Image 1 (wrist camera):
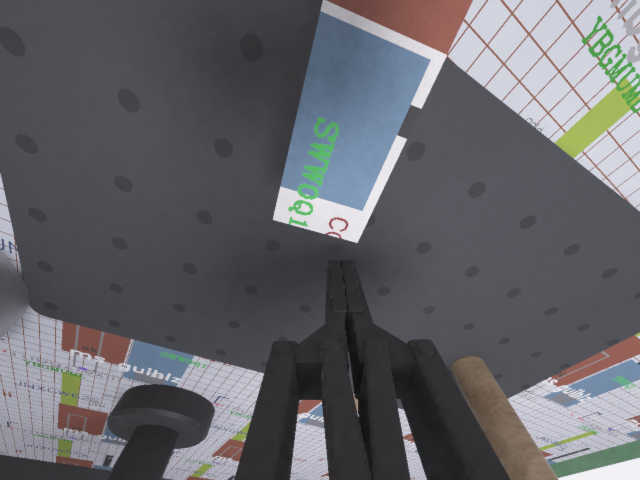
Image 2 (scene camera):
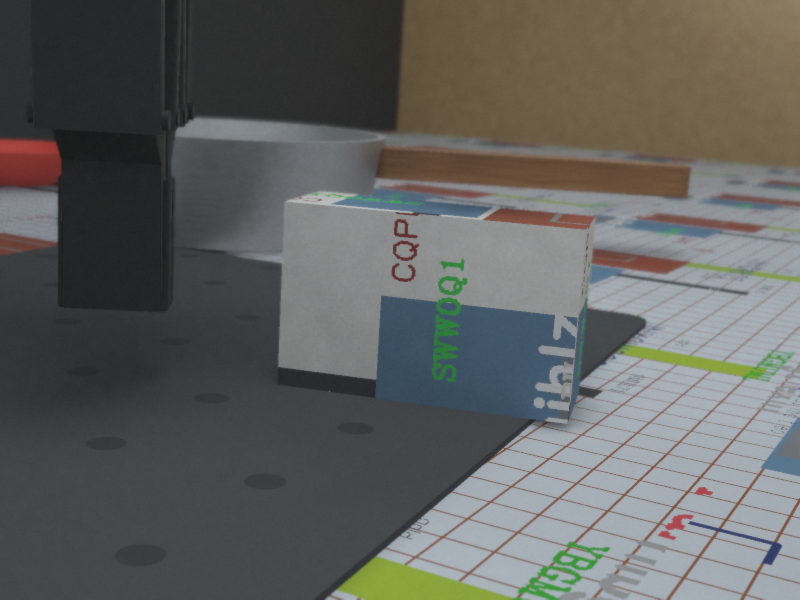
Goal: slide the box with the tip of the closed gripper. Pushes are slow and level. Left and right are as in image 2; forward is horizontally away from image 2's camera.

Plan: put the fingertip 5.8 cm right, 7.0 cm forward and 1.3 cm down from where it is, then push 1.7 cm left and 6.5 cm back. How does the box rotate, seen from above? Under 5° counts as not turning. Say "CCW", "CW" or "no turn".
CCW
